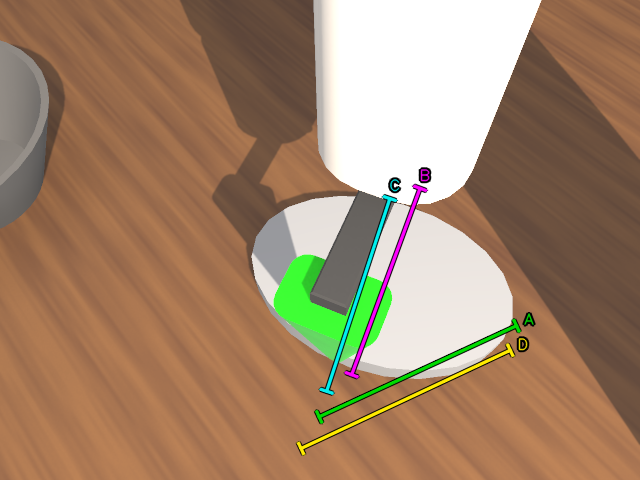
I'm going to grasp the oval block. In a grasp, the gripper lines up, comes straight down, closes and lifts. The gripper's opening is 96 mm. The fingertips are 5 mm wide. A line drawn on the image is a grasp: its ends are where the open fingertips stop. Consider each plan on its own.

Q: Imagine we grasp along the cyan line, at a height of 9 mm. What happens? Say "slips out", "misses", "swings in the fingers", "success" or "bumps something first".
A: success

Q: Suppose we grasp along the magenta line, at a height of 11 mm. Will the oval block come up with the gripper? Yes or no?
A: Yes
